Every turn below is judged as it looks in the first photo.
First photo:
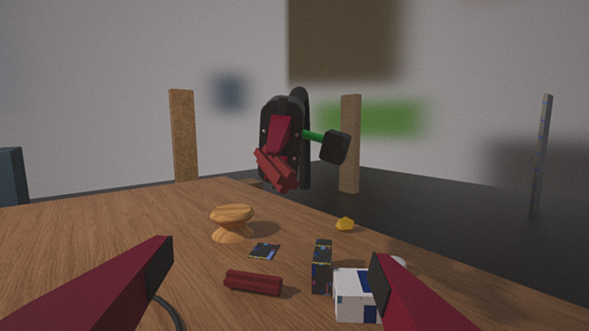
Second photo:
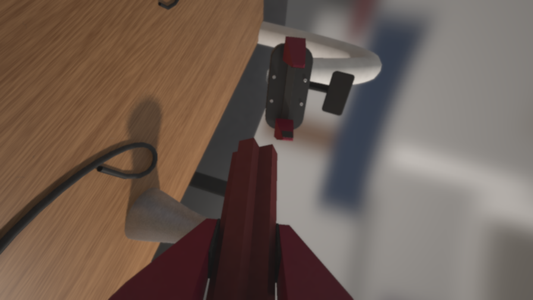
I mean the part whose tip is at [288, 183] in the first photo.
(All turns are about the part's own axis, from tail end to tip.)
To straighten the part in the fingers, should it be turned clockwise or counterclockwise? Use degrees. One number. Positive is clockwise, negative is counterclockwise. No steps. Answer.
-26
